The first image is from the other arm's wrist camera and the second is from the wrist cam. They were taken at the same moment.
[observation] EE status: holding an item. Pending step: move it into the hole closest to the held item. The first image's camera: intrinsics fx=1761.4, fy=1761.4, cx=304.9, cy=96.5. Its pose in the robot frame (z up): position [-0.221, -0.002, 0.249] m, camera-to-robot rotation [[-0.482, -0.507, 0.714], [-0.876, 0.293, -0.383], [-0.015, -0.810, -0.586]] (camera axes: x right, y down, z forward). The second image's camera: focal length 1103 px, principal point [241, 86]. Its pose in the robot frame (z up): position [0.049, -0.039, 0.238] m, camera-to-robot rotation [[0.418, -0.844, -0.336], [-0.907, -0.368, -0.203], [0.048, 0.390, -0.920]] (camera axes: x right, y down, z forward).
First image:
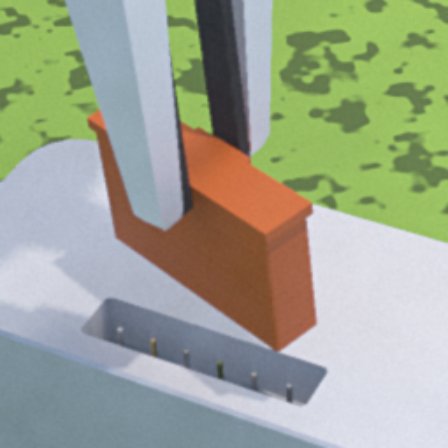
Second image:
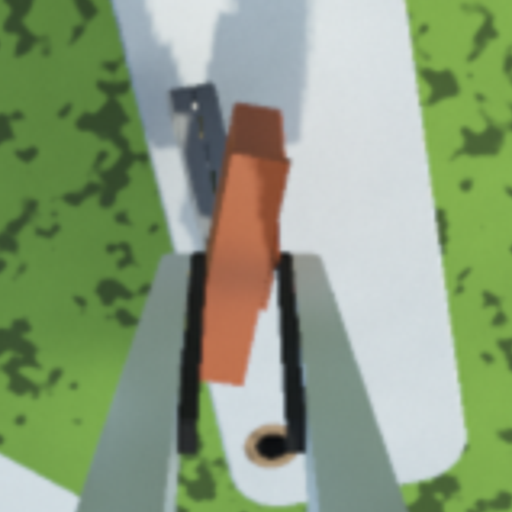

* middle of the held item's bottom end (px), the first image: [212, 279]
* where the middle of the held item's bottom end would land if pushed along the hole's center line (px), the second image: [235, 177]
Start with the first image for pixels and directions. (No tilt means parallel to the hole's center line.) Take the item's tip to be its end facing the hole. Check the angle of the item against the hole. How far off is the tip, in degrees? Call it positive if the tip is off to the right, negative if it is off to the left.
+4°
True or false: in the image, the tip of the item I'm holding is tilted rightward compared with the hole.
True
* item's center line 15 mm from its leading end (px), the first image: [201, 205]
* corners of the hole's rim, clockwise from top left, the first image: [107, 295], [330, 368], [304, 408], [78, 331]
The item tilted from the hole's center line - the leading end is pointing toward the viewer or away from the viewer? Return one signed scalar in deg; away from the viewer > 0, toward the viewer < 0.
0
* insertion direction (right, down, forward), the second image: [-0.05, -0.39, 0.92]
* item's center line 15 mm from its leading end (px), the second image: [238, 247]
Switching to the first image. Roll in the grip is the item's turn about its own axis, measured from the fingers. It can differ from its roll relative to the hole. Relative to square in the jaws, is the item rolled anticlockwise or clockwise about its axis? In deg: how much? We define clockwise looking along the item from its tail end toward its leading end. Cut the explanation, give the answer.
clockwise, 10 deg
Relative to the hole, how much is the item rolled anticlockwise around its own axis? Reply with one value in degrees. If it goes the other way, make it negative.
-21
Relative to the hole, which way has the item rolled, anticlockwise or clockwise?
clockwise
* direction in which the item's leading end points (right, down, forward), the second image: [0.00, -0.35, 0.94]
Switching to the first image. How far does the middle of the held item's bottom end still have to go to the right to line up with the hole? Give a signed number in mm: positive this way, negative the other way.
-2.3
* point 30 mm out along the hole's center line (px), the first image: [192, 200]
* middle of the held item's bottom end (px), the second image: [238, 206]
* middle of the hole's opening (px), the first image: [202, 350]
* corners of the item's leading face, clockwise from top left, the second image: [233, 100], [283, 108], [242, 304], [196, 297]
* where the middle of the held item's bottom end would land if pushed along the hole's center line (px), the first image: [215, 331]
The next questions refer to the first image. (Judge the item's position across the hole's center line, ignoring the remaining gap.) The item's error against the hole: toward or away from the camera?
Away
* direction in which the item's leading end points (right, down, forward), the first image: [0.08, 0.80, 0.60]
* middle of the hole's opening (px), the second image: [211, 182]
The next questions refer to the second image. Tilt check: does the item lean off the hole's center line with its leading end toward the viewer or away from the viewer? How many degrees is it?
away, 3 deg
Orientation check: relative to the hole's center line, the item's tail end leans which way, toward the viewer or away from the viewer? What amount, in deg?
toward, 3 deg
